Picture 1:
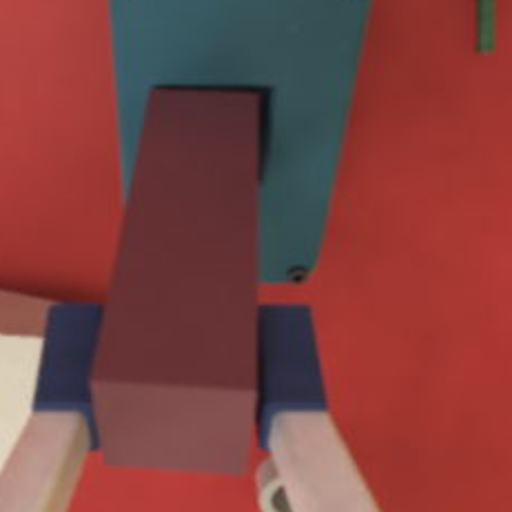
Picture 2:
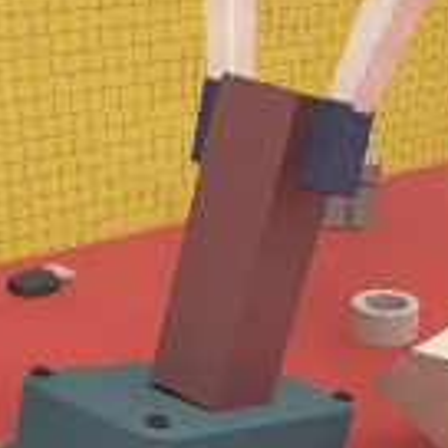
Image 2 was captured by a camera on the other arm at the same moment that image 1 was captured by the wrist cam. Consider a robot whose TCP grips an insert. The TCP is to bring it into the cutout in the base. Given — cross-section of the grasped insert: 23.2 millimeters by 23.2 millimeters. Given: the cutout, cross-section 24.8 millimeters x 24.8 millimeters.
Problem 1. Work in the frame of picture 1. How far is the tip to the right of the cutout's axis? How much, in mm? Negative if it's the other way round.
-2

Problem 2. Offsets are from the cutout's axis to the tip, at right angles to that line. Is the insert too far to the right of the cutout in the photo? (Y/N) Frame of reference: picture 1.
N

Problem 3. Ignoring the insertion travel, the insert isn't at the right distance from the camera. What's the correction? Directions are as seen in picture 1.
Move it farther from the camera.

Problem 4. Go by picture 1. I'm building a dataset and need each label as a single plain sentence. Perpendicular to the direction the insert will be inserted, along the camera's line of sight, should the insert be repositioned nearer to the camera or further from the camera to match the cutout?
It should be repositioned further from the camera.

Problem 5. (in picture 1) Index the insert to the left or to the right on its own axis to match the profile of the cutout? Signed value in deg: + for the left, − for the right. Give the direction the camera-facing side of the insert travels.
0

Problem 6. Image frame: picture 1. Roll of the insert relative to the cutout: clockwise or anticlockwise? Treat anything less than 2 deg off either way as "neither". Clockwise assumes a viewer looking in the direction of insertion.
neither

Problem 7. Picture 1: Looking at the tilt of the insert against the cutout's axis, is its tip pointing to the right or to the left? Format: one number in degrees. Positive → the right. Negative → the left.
4
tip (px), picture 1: [202, 138]
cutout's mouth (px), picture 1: [212, 139]
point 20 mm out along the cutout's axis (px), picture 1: [215, 194]
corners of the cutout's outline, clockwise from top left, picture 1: [156, 89], [272, 89], [262, 183], [159, 183]
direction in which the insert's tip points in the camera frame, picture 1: [0.08, -0.74, 0.67]
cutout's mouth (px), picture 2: [205, 392]
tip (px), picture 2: [210, 391]
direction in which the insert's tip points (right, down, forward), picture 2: [-0.25, 0.91, 0.34]
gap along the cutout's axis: 1 mm
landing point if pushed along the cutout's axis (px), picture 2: [209, 395]
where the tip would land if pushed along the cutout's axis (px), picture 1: [202, 135]

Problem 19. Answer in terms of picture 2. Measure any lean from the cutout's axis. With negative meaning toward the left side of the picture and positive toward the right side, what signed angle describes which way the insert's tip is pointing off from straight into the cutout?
-3°
